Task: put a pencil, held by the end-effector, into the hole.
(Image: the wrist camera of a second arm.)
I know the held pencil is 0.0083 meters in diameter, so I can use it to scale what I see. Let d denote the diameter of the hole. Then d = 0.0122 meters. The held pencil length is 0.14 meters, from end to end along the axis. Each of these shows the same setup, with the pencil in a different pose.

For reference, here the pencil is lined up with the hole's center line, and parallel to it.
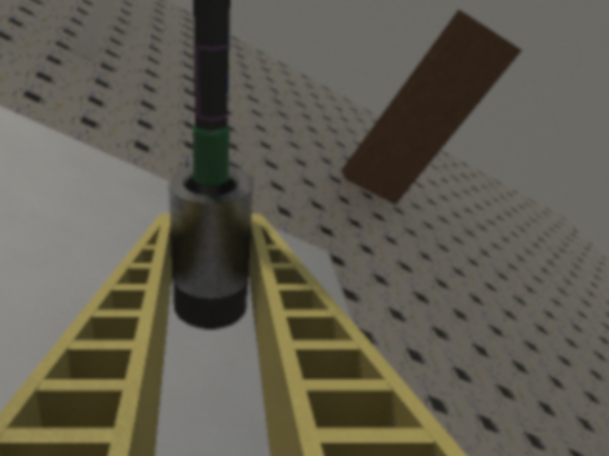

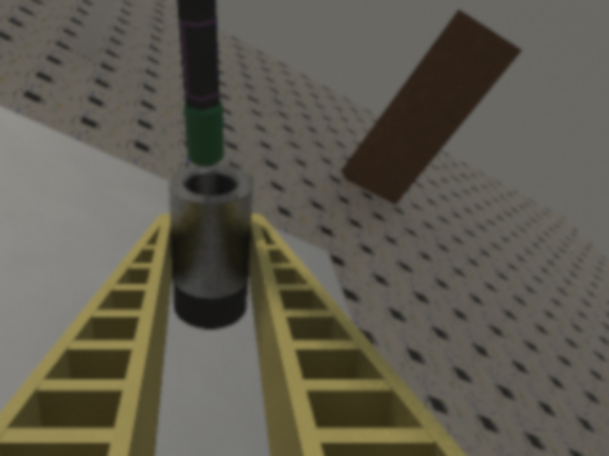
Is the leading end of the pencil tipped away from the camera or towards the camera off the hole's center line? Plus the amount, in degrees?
away, 7.0°
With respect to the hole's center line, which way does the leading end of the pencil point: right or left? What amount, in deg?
right, 2.7°
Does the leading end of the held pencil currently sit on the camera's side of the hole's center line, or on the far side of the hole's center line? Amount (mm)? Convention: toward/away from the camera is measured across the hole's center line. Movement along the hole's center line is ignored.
camera's side, 2.7 mm
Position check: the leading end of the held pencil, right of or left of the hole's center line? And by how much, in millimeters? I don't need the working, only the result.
left, 1.1 mm
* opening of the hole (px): (210, 182)

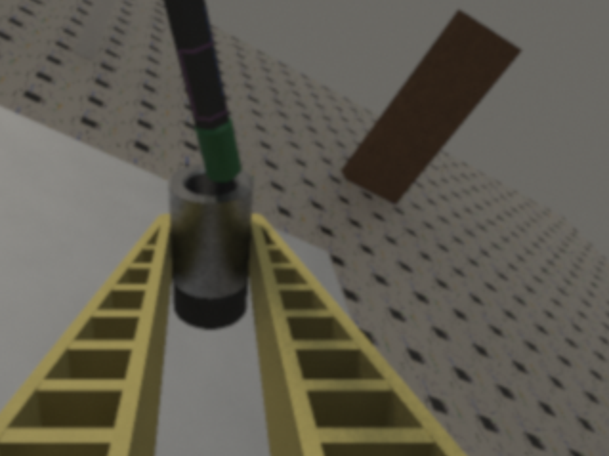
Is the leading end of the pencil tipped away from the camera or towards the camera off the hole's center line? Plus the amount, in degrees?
away, 7.1°
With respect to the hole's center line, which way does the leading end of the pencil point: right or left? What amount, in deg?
right, 12.0°
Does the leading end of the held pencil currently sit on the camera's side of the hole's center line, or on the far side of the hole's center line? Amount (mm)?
camera's side, 1.2 mm
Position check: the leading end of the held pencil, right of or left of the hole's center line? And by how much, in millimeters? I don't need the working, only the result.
right, 3.2 mm
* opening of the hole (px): (210, 182)

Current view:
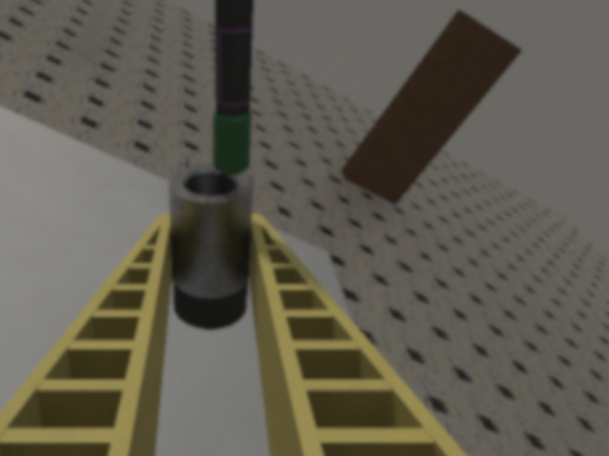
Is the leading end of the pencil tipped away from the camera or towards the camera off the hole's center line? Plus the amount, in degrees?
away, 1.8°
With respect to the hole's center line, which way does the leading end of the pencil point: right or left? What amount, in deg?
right, 0.7°
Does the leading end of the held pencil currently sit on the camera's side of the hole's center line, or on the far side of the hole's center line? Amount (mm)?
camera's side, 2.0 mm
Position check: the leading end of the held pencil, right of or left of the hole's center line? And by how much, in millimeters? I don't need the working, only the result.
right, 4.7 mm
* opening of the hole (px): (210, 182)

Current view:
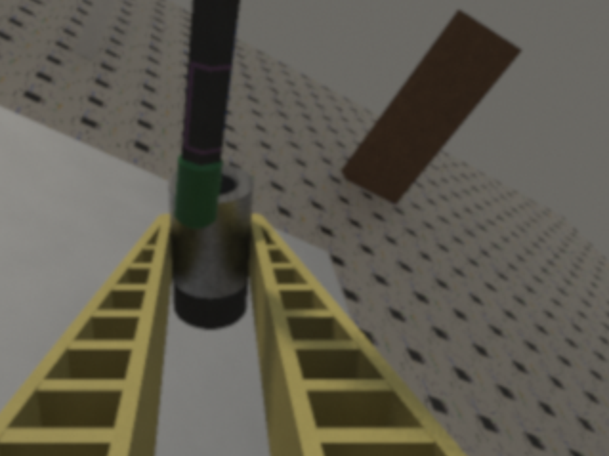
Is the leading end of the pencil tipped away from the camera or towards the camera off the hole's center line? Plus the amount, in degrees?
away, 2.0°
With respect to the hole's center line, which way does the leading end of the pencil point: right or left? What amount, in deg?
left, 5.2°
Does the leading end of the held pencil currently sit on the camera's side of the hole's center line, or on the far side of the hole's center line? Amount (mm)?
camera's side, 24.2 mm
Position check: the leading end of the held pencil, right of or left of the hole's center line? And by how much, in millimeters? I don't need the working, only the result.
left, 3.4 mm
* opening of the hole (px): (210, 182)

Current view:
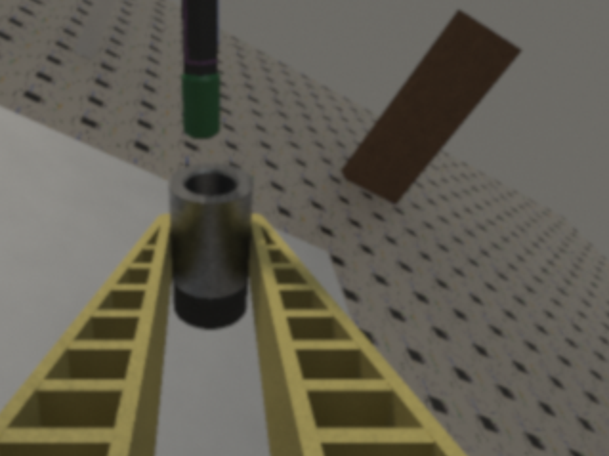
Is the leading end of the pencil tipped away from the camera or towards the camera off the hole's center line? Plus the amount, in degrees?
towards, 2.4°
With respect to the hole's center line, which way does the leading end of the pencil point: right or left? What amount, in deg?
right, 0.5°
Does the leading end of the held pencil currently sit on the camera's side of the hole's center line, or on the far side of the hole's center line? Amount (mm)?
far side, 0.8 mm
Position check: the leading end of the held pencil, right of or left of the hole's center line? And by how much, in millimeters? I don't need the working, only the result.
left, 2.1 mm
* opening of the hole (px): (210, 182)

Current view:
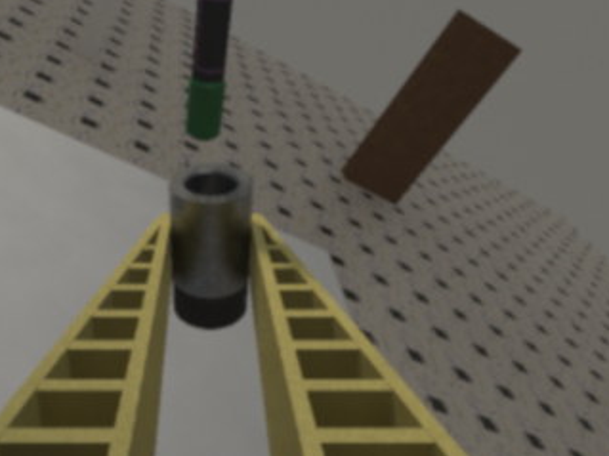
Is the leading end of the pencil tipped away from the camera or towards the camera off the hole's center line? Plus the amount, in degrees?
away, 1.8°
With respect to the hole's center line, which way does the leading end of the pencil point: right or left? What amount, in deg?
left, 5.1°
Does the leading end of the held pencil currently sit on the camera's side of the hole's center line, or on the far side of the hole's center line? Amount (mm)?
far side, 7.4 mm
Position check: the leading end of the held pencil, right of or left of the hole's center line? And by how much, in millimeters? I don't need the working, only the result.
left, 2.0 mm
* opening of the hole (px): (210, 182)

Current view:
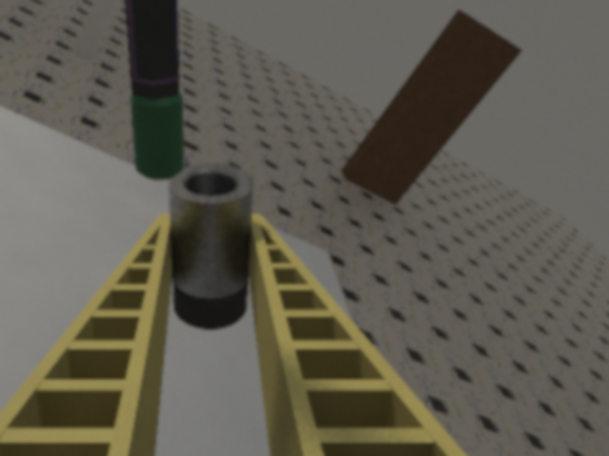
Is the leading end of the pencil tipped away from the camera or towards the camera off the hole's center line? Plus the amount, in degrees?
0.0°
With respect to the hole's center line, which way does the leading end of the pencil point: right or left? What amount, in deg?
left, 0.1°
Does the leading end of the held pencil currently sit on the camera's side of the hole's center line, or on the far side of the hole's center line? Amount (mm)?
camera's side, 31.6 mm
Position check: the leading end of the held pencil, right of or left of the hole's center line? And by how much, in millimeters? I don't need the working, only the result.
left, 9.9 mm
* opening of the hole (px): (210, 182)
